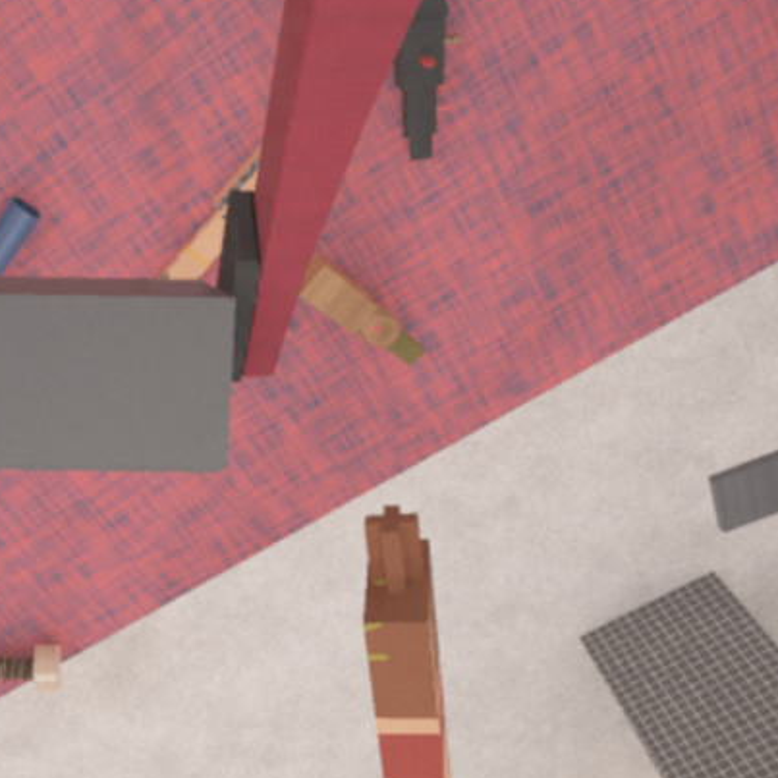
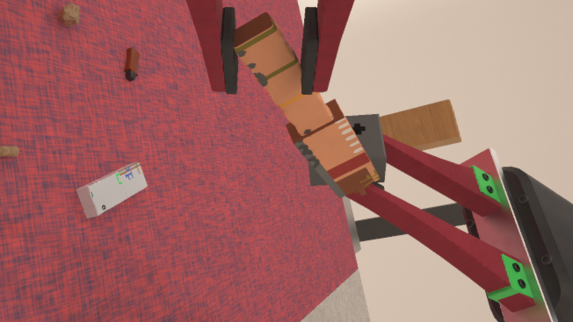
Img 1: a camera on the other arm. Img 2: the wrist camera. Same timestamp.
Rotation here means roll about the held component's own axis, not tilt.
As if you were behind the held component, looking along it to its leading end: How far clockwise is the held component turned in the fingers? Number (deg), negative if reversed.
-20
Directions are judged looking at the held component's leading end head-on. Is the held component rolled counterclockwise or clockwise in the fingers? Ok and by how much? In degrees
20 degrees clockwise
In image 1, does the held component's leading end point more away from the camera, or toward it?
Toward
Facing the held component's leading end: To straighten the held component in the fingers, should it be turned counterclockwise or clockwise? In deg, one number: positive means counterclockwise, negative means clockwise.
+20
